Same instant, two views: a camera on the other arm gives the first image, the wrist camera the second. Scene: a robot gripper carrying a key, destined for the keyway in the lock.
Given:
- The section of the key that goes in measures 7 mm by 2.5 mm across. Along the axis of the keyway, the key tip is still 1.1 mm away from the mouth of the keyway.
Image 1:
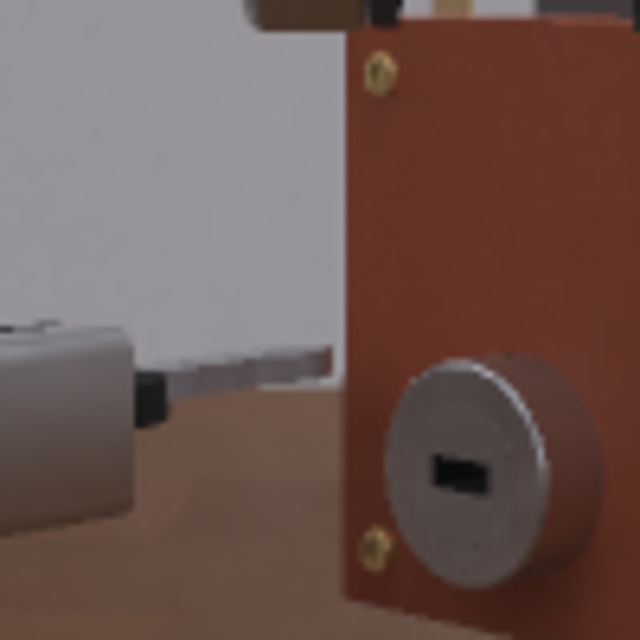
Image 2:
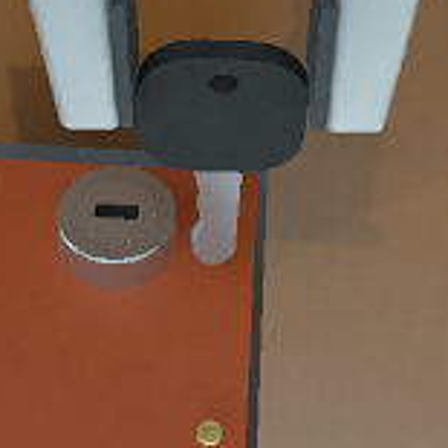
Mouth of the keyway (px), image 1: (461, 475)
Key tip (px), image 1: (326, 359)
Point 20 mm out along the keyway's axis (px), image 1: (295, 505)
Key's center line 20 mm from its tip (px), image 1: (156, 383)
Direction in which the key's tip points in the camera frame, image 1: [0.71, 0.01, 0.71]
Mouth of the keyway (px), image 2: (116, 211)
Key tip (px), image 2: (211, 257)
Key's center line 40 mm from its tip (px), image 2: (222, 89)
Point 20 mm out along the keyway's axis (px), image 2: (111, 134)
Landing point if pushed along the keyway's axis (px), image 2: (211, 261)
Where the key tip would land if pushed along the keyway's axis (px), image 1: (335, 358)

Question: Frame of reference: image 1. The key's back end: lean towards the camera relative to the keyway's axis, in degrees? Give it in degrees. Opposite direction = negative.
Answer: -1

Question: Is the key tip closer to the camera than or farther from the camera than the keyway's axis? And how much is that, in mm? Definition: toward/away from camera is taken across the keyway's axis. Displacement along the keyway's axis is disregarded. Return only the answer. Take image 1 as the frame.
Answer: Farther, 14 mm

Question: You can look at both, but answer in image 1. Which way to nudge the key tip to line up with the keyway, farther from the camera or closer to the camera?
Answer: Closer

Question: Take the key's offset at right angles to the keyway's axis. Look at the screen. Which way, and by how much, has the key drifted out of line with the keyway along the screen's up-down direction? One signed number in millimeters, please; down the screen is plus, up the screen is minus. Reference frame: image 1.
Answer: -12 mm

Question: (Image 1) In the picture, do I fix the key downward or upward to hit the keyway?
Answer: Fix it downward in the picture.

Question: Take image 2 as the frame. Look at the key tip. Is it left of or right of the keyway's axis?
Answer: Right

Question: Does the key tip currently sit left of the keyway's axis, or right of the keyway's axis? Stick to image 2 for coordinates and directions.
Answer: Right

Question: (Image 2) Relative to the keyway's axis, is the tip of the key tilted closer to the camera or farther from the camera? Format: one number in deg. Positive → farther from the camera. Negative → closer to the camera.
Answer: -1
